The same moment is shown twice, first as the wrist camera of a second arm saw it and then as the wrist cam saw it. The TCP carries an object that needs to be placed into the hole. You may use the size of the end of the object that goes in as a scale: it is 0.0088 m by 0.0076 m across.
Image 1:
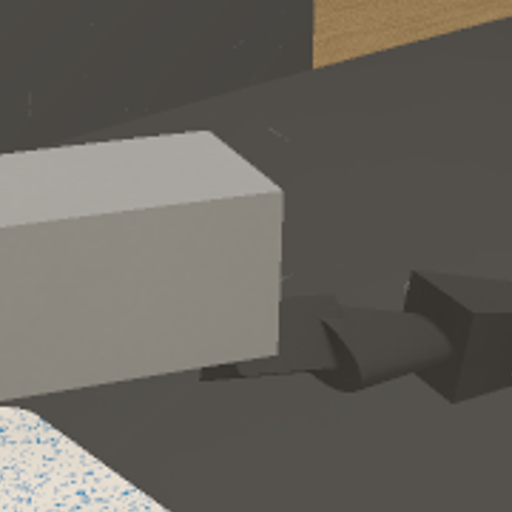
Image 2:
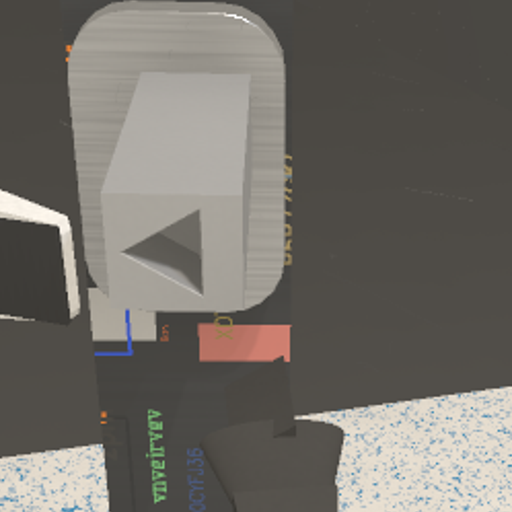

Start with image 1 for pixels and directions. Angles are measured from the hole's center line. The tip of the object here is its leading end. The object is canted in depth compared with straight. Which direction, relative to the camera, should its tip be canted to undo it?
Away from the camera
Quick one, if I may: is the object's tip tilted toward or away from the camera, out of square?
Toward
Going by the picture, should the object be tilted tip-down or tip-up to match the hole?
tip-down
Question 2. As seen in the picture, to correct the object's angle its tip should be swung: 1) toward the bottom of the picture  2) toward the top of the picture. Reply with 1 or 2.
1
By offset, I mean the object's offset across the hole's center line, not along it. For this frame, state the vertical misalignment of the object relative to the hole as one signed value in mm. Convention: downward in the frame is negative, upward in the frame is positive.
-10 mm
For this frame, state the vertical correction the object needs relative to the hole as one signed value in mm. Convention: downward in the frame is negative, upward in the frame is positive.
+10 mm
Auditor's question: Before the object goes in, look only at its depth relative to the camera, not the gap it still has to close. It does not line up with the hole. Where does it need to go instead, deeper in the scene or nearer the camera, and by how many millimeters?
Nearer the camera, 17 mm
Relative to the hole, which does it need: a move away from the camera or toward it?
toward
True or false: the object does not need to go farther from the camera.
True
